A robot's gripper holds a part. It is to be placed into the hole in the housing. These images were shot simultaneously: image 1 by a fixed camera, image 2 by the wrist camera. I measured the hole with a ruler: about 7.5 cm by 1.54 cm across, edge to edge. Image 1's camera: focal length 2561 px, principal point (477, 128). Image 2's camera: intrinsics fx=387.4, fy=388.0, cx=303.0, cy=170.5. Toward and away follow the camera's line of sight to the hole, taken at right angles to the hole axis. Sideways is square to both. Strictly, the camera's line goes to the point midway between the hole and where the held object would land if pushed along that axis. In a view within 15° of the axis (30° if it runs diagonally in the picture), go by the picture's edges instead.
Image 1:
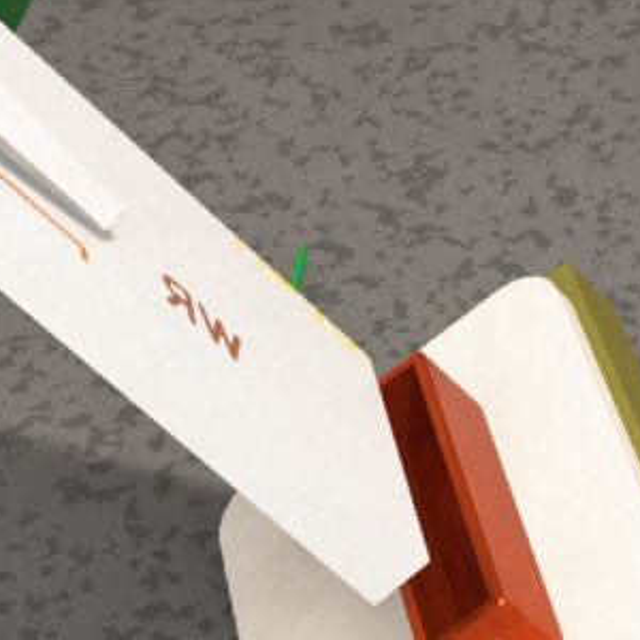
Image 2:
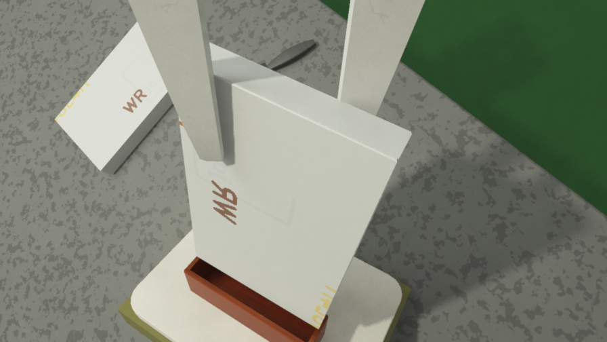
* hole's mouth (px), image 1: (420, 495)
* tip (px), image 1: (373, 475)
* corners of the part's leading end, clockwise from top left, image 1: (322, 399), (371, 359), (430, 561), (375, 606)
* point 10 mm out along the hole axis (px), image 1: (389, 469)
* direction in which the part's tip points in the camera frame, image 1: [0.63, 0.63, 0.45]
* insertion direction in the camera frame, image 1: [0.59, 0.60, 0.54]
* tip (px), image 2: (261, 280)
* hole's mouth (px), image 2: (253, 292)
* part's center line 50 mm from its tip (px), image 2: (269, 226)
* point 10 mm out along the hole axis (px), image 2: (252, 283)
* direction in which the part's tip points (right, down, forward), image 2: [-0.14, 0.66, 0.74]
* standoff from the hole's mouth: 9.2 mm
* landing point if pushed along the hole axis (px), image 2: (262, 288)
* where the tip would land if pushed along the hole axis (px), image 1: (400, 499)
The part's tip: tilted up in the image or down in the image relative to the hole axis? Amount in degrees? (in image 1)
0°
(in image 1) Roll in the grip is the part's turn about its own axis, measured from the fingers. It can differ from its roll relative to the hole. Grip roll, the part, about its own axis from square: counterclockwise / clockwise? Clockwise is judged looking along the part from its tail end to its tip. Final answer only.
clockwise
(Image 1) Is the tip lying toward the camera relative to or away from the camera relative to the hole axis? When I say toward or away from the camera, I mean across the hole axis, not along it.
away
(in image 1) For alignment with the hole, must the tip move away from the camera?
no
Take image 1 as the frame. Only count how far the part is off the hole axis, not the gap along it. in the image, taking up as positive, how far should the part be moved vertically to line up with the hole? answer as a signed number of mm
+3.1 mm
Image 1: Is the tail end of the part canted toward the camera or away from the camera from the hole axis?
away
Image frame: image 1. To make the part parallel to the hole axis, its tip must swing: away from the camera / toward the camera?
away
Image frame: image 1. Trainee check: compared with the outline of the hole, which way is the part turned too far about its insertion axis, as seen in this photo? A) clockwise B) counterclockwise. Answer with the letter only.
B
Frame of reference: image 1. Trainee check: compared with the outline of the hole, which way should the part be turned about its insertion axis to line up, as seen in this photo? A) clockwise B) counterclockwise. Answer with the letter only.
A
